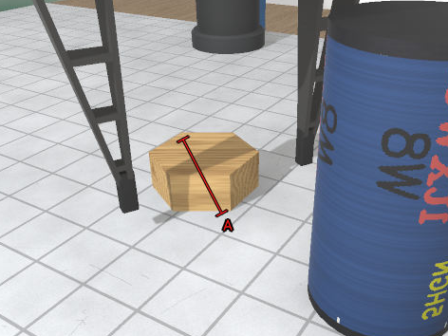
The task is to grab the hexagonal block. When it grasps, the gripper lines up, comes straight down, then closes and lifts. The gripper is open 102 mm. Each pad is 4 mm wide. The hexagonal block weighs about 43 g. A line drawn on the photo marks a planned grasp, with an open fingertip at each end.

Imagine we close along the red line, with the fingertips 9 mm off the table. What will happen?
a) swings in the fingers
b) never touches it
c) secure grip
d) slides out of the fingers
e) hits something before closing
c
